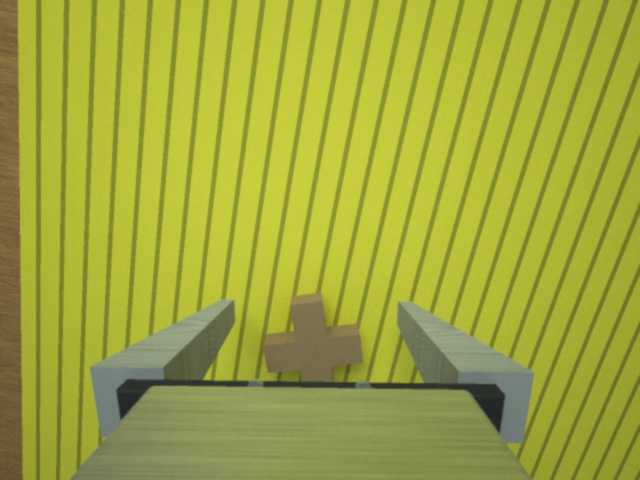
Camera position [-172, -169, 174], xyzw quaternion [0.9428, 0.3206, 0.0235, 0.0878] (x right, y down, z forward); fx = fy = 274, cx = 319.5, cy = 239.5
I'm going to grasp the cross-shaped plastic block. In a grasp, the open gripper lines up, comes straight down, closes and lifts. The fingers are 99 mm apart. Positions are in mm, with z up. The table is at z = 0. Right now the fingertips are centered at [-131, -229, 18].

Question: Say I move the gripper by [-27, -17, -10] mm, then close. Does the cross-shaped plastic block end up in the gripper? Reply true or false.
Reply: false

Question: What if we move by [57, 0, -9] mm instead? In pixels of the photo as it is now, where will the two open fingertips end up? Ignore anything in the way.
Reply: [309, 353] and [458, 355]

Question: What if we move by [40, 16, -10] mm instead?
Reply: [304, 320] and [456, 321]

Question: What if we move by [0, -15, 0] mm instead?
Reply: [221, 328] and [381, 330]

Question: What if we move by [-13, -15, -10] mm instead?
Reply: [210, 308] and [362, 310]
